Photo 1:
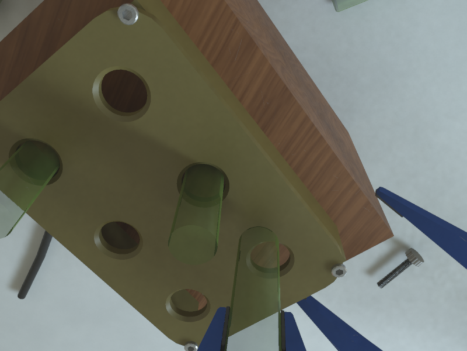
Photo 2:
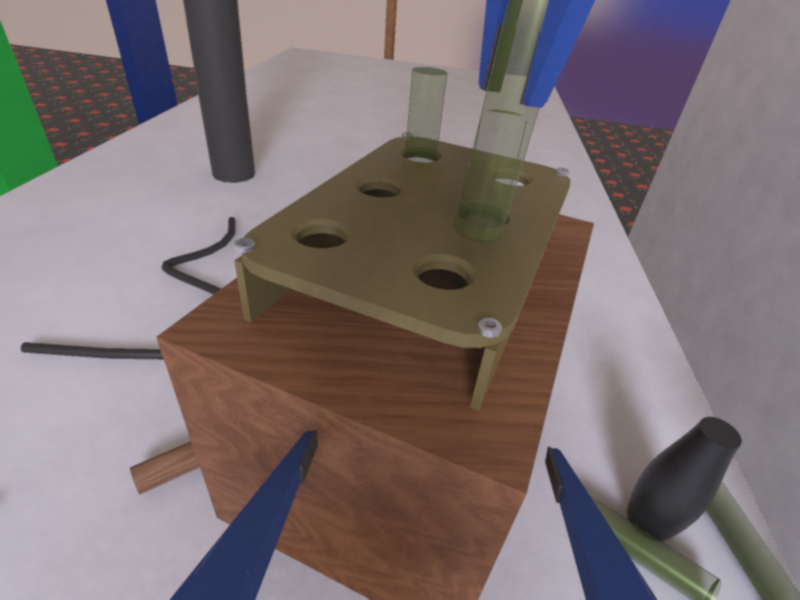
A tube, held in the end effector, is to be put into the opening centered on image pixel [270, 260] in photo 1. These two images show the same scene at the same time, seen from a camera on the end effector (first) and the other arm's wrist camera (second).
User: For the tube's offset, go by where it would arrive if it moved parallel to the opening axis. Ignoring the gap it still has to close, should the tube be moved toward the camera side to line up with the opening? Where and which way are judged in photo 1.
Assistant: No

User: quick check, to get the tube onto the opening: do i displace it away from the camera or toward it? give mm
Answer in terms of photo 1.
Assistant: away from the camera, 15.0 mm

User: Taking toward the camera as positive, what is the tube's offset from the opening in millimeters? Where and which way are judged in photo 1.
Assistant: 15.0 mm

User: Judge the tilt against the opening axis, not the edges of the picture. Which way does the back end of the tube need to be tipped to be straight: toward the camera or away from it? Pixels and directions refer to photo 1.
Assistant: The back end needs to be tipped away from the camera.

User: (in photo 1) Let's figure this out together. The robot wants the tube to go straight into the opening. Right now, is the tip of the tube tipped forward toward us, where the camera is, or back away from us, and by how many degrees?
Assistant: Back away from us, 7 degrees.

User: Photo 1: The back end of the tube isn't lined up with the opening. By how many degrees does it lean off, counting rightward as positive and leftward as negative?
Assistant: -2°

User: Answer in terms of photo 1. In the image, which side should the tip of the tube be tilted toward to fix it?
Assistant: Left

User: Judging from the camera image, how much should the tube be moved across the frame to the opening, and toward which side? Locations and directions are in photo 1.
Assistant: 4.2 mm toward the right

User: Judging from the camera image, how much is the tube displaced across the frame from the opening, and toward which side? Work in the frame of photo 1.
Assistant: 4.2 mm toward the left
